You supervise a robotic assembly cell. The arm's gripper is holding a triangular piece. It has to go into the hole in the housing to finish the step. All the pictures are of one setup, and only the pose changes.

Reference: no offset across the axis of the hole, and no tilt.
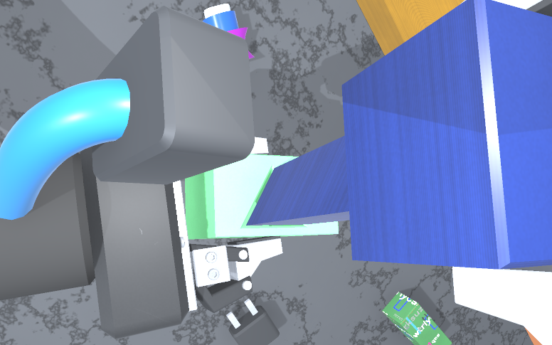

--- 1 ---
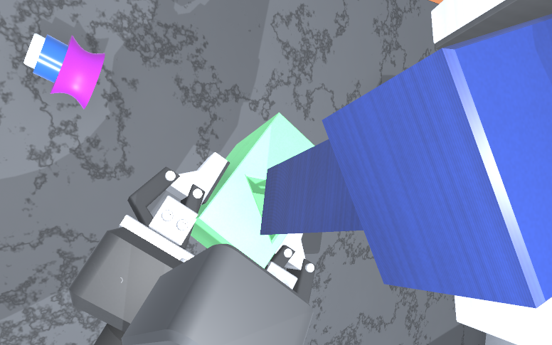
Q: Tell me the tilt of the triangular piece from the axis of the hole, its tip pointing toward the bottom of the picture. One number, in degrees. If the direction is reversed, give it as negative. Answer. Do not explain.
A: 1

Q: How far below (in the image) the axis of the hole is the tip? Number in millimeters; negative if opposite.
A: 2.1

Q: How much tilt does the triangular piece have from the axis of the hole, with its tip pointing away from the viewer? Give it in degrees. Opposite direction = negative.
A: 1

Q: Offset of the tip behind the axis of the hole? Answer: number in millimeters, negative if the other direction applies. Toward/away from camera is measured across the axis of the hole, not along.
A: 1.8
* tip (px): (281, 204)
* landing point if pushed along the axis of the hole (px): (280, 204)

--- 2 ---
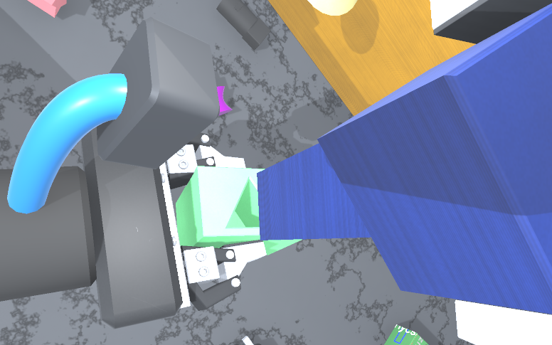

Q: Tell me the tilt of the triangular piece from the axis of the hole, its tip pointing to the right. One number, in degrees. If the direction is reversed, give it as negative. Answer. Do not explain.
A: -1

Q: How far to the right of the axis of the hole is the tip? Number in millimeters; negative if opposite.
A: 0.4

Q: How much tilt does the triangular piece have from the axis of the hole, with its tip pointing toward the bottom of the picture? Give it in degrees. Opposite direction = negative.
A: -13

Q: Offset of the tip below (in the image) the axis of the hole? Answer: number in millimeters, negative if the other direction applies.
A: 6.6
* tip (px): (276, 206)
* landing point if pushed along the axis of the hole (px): (255, 221)

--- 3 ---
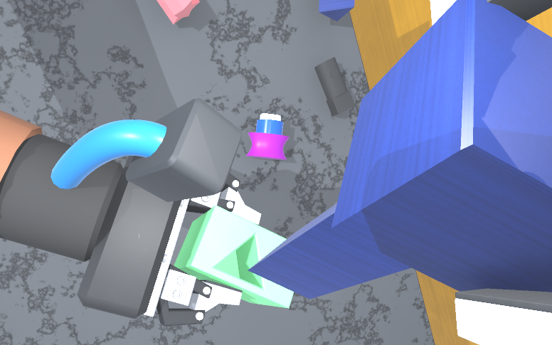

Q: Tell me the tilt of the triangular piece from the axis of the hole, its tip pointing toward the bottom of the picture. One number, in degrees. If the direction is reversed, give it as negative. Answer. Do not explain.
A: 11

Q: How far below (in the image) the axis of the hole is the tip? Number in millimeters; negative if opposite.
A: 4.3

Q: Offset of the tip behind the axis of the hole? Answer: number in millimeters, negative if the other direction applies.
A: -0.7
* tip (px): (284, 266)
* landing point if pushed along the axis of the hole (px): (244, 270)

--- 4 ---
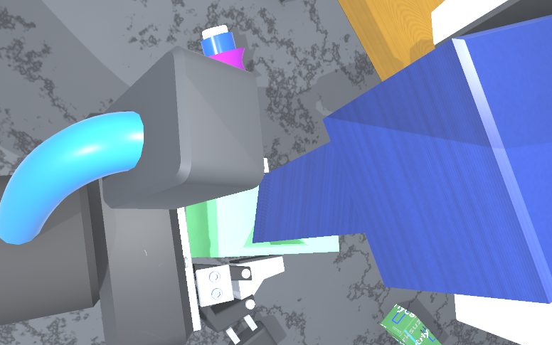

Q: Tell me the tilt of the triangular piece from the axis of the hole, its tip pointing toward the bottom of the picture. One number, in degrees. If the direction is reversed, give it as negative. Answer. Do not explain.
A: 0

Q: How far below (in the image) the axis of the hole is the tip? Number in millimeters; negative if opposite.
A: -5.9

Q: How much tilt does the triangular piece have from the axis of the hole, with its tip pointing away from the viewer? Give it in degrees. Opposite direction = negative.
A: 0

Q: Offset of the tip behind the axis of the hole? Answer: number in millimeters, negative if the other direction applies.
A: -2.3
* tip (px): (273, 213)
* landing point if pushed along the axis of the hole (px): (269, 214)

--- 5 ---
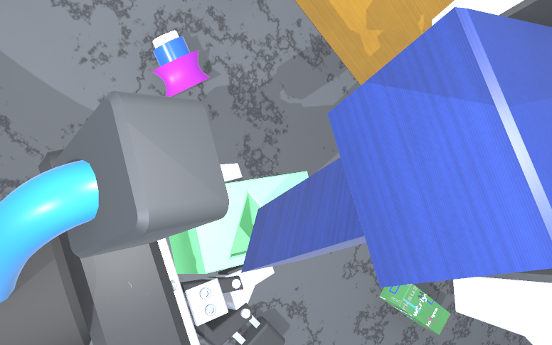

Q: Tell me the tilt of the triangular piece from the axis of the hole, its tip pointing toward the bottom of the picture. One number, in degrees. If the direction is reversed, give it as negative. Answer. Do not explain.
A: 6

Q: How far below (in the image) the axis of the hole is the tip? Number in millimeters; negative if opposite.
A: 8.6

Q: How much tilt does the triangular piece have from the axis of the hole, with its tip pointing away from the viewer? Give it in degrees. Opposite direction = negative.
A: -3
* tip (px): (267, 246)
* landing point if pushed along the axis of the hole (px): (260, 247)

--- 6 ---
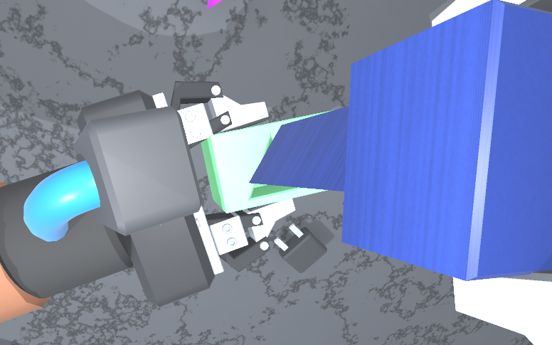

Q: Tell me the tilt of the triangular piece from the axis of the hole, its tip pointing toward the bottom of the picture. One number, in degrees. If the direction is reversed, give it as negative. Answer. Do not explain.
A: 3

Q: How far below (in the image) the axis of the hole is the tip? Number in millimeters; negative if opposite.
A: -4.6

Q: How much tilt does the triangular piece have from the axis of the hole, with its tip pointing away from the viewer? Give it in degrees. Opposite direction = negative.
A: -9

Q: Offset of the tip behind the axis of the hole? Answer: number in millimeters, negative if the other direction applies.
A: -2.4
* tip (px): (279, 164)
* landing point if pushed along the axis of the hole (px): (274, 163)

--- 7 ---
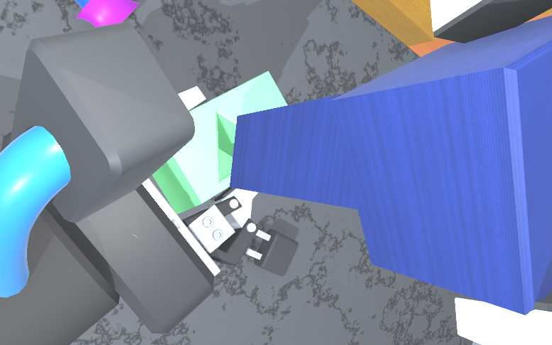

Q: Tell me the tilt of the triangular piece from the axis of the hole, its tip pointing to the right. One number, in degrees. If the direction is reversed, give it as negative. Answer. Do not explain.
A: -9

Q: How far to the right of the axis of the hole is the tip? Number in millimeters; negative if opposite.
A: 3.3

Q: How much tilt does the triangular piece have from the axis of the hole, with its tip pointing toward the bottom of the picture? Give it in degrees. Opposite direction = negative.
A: -13

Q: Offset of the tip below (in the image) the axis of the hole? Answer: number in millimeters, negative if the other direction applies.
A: 5.6
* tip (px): (250, 154)
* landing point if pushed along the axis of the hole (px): (244, 158)
